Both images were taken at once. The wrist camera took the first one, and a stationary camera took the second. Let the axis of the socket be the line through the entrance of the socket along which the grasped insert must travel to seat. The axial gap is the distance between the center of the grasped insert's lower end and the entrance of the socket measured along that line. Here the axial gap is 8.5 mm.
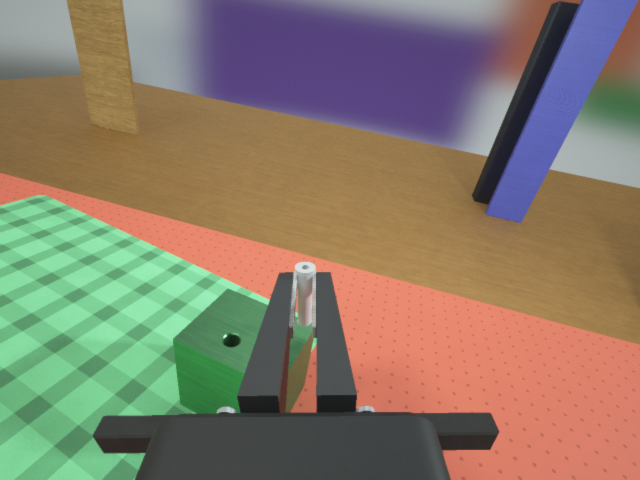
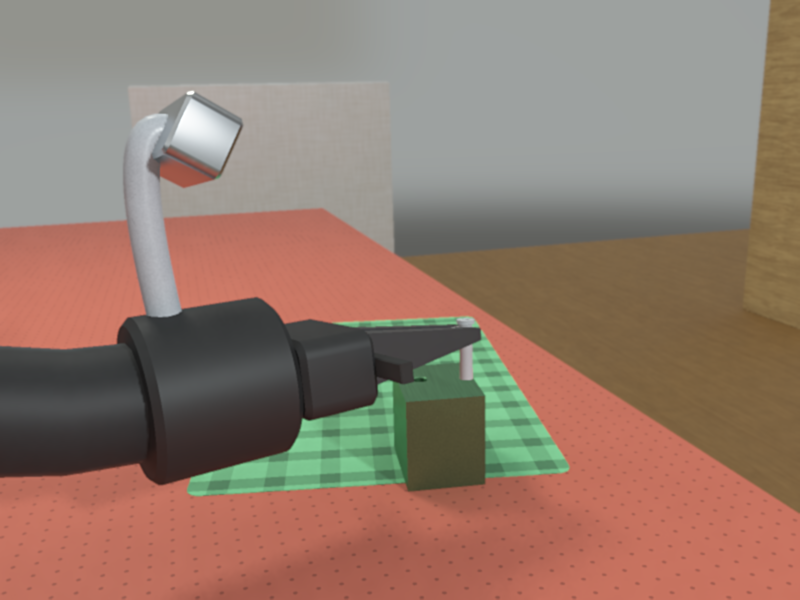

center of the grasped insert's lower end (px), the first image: x=304, y=321
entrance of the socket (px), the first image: x=231, y=339
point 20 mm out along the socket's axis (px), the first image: x=232, y=307
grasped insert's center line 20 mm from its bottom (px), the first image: x=304, y=286
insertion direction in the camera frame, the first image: [-0.15, 0.84, 0.52]
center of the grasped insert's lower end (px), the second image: x=466, y=378
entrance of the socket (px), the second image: x=419, y=379
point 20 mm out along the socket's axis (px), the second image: x=419, y=343
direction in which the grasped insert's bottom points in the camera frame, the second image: [0.02, 0.99, 0.12]
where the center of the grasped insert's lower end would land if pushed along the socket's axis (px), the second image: x=466, y=394
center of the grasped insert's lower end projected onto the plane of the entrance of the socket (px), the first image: x=302, y=334

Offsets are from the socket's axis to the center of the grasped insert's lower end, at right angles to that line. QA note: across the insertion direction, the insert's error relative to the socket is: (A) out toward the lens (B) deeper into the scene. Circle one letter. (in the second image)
A

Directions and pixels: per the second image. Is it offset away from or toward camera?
Toward

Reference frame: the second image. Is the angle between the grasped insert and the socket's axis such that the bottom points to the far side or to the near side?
near side

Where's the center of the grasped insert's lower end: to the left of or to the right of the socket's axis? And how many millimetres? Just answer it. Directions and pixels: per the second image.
right, 24.1 mm

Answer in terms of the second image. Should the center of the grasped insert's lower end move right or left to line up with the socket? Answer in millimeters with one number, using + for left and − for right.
24.1
